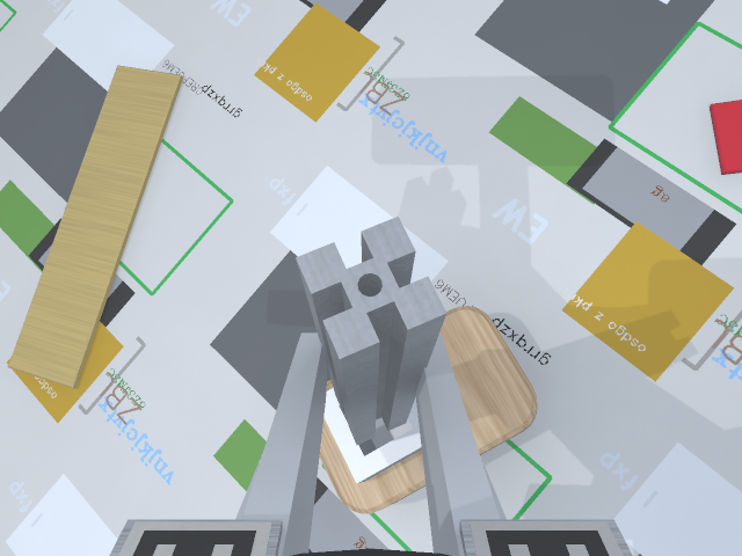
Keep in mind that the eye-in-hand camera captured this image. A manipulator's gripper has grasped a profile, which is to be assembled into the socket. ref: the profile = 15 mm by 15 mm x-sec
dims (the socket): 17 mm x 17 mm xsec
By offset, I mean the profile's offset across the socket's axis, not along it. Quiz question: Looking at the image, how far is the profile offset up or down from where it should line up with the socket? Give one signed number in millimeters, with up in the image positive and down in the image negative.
+1.8 mm
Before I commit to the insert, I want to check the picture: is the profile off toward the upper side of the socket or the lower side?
It's off toward the upper side in the picture.
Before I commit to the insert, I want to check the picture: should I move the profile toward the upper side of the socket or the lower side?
Move it toward the lower side in the picture.
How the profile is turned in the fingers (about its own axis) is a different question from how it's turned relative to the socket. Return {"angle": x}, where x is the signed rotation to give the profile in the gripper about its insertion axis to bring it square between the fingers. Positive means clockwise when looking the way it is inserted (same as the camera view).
{"angle": 23.8}
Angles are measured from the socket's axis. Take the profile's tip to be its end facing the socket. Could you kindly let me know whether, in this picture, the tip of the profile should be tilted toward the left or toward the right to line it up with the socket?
The tip should be tilted toward the right.
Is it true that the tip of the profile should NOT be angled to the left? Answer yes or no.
yes
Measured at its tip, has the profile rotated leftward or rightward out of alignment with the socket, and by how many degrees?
Leftward, 13.6°
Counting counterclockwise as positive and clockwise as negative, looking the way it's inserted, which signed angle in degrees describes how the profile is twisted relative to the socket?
-3.9°
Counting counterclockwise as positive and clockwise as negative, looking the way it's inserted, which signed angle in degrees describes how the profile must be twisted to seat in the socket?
3.9°
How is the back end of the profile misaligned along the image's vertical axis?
Tilted up
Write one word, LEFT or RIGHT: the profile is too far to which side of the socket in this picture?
RIGHT
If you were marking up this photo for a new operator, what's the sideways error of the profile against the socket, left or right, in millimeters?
Right, 2.1 mm
